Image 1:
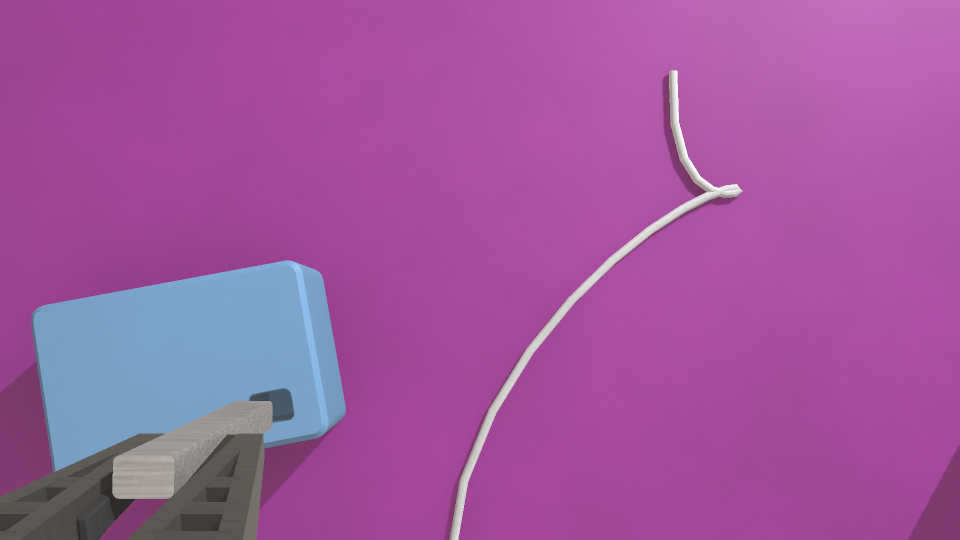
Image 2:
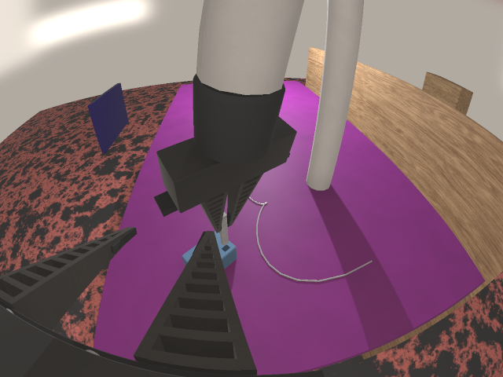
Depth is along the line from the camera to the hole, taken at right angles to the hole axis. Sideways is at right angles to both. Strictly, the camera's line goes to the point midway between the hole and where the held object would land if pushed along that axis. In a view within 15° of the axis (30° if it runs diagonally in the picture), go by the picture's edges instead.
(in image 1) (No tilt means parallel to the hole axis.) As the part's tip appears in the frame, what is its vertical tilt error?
Tip tilted up
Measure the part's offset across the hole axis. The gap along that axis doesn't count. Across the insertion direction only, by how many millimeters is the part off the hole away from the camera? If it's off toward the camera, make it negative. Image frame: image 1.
+0.7 mm
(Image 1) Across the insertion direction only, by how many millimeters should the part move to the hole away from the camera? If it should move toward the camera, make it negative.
-0.7 mm
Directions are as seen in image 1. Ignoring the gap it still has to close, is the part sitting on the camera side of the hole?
No
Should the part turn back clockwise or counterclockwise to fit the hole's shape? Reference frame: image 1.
counterclockwise
